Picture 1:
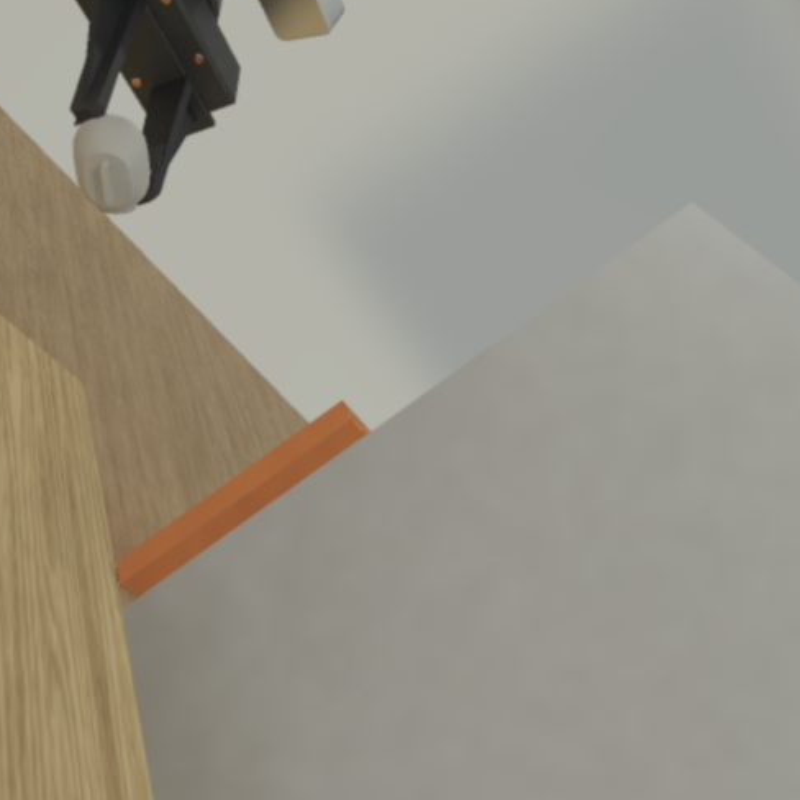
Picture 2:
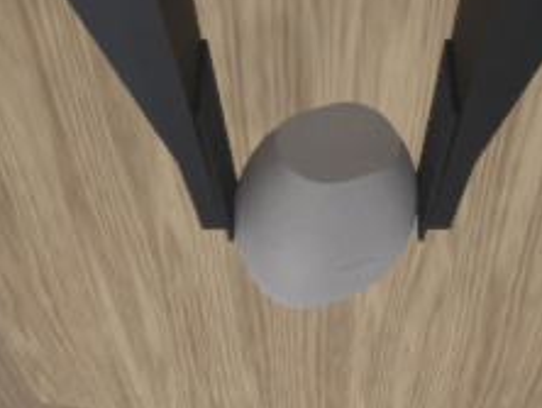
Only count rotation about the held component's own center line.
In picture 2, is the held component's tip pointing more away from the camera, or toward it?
Away

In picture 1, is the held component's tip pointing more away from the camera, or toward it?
Toward

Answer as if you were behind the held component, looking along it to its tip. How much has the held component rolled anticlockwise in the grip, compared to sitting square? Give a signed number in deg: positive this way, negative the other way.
26

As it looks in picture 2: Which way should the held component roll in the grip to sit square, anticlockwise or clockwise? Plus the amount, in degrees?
Clockwise, 26°

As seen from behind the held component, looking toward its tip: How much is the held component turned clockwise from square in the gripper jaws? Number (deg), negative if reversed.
-26
